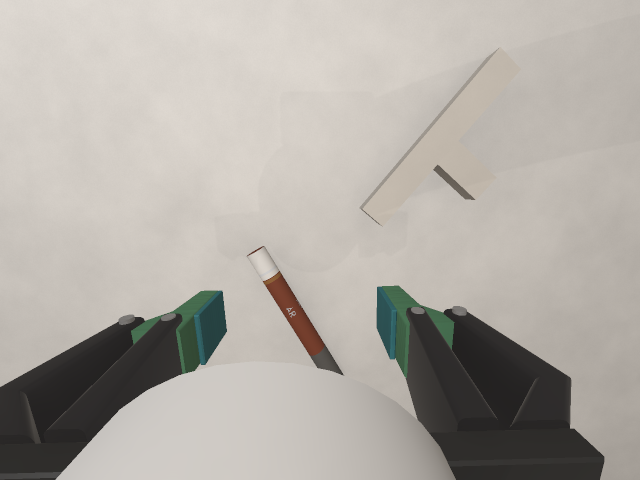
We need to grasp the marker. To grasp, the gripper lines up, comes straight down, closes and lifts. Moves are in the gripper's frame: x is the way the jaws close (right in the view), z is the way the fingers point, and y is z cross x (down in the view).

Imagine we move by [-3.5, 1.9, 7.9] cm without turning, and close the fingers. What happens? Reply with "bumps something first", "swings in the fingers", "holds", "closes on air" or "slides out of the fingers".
holds

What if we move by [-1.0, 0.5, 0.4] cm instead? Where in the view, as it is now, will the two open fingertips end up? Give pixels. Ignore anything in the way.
[210, 316] and [355, 312]

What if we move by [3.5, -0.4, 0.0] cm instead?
[296, 301] and [448, 297]

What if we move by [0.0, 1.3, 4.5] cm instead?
[251, 297] and [360, 294]

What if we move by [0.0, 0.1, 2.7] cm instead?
[242, 291] and [365, 287]
